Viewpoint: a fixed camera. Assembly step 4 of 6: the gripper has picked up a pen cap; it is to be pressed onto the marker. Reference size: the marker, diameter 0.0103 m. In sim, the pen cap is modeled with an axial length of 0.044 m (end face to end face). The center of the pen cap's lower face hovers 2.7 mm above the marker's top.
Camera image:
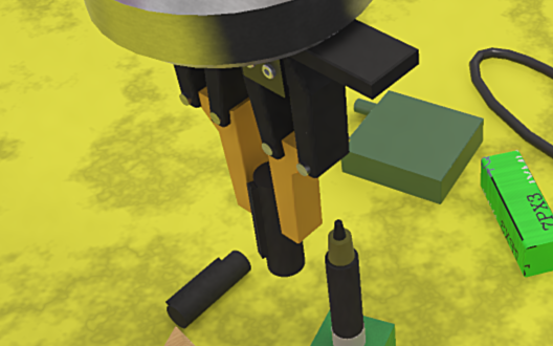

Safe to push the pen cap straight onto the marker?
Not yet. Shift the pen cap 20.7 mm right and 20.0 mm to the far side. Then guide it straight on.
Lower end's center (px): [286, 263]
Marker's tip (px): [338, 222]
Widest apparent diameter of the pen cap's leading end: 38 px
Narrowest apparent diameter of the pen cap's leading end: 28 px
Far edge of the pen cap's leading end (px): [285, 249]
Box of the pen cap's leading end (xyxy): [267, 249, 305, 277]
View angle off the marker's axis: 45 degrees
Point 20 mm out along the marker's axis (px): [334, 184]
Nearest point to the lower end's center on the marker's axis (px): [337, 217]
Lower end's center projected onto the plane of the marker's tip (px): [287, 268]
